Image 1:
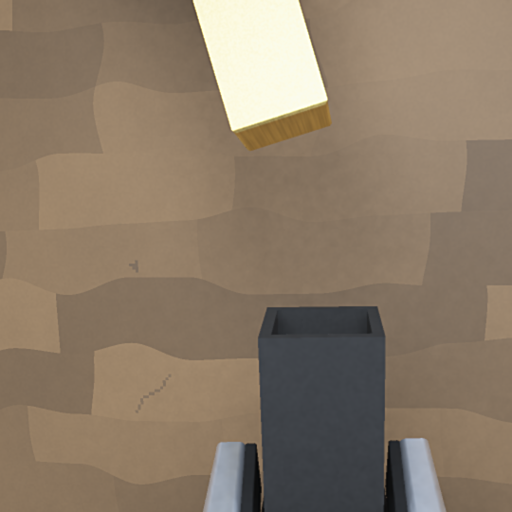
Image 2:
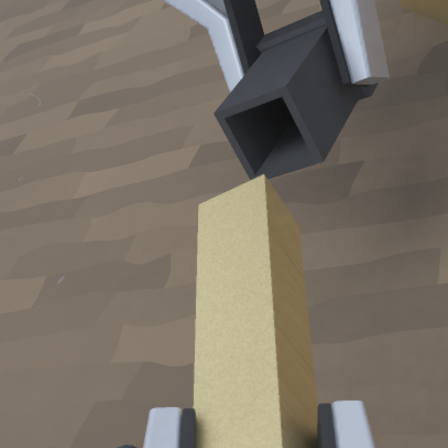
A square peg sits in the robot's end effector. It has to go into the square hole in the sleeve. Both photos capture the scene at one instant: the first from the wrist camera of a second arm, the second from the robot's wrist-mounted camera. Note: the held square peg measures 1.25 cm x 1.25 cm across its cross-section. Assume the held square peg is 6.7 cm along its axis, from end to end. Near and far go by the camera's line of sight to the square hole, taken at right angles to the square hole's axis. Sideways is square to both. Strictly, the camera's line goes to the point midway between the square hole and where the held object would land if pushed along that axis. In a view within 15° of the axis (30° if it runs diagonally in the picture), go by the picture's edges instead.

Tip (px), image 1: (285, 129)
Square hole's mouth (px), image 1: (321, 320)
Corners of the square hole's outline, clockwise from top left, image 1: (277, 309), (367, 308), (372, 333), (271, 334)
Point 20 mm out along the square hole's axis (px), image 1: (319, 174)
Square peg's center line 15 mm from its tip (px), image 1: (253, 19)
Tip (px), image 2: (249, 214)
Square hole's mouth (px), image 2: (268, 137)
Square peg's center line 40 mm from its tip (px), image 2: (256, 397)
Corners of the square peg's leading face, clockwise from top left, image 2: (198, 203), (264, 172), (298, 224), (235, 252)
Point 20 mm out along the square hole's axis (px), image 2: (232, 190)
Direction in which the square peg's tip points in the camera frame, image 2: [-0.01, -0.68, 0.73]
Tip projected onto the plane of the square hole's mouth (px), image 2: (294, 142)
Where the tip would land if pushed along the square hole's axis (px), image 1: (290, 316)

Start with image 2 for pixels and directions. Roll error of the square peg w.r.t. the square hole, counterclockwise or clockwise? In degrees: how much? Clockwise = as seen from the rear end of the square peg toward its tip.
Clockwise, 1.0 degrees

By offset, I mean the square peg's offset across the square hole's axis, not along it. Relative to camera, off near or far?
Near

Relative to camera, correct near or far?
Far

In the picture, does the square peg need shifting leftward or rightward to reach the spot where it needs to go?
It needs shifting leftward.

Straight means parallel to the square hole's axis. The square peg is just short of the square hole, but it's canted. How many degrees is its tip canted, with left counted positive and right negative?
+20.5°

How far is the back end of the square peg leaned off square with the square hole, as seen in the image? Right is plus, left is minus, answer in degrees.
20.5°
